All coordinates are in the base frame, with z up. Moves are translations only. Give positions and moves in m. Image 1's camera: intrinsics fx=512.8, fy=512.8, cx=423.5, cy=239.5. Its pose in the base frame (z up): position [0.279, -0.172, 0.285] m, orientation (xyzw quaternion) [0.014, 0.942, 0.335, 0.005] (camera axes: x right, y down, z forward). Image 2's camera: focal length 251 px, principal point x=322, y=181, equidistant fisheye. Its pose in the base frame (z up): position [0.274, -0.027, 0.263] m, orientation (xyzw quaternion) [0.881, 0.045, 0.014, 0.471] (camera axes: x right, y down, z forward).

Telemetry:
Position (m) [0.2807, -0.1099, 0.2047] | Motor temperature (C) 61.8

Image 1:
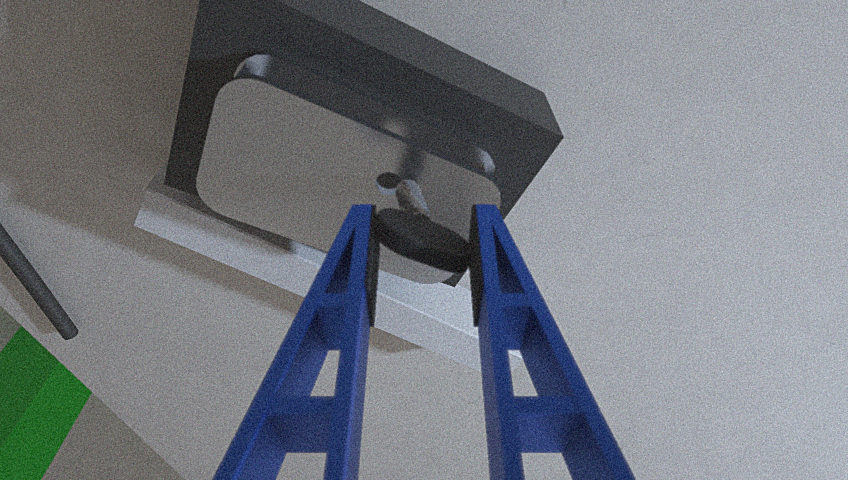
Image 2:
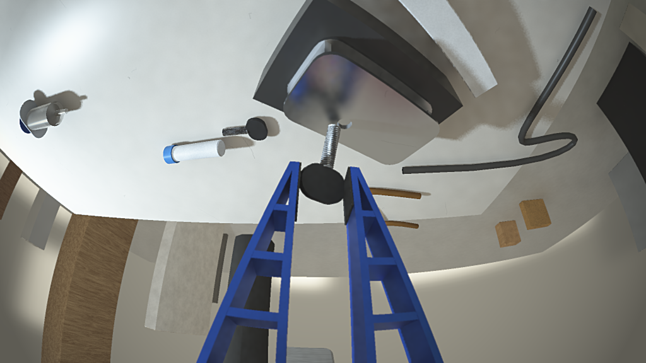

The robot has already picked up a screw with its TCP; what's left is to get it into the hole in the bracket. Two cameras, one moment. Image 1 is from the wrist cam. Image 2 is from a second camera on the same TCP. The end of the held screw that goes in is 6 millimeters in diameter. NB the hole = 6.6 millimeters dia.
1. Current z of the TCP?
0.2047
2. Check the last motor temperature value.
61.8 C
